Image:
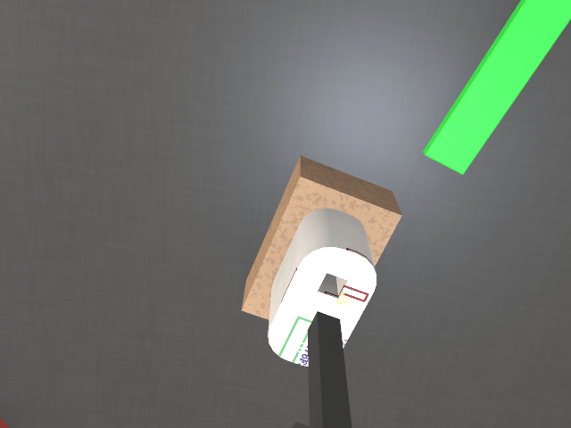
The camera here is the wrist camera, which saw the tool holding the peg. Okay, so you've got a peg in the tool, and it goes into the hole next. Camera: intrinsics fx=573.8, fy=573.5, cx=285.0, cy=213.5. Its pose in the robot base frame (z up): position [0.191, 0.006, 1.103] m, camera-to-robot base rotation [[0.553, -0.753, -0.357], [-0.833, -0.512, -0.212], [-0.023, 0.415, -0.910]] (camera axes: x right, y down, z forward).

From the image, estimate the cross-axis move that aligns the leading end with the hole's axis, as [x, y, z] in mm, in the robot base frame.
[1.8, -3.3, 0.0]
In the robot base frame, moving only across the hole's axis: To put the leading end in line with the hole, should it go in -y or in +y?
-y
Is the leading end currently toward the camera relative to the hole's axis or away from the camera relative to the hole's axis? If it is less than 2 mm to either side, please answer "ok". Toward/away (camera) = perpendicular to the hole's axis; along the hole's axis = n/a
ok
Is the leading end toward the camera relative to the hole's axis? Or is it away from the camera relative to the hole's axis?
Toward
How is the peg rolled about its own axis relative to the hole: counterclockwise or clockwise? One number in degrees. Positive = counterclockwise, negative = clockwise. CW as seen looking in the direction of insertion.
0
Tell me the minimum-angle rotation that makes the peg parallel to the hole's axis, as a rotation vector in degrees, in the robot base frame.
[0, 0, 0]
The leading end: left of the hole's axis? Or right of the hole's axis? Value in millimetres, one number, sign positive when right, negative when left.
-4
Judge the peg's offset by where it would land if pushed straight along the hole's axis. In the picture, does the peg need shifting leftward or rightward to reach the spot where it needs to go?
It needs shifting rightward.
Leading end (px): (323, 324)
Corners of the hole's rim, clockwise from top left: (326, 272), (348, 280), (338, 298), (317, 291)
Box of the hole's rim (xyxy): [317, 272, 348, 298]
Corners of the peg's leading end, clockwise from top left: (317, 310), (339, 318), (329, 337), (307, 329)
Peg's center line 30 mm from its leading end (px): (328, 396)
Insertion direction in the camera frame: [0.02, -0.41, 0.91]
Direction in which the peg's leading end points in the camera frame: [0.02, -0.41, 0.91]
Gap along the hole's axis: 21 mm
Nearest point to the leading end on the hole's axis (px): (336, 325)
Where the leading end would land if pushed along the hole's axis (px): (321, 285)
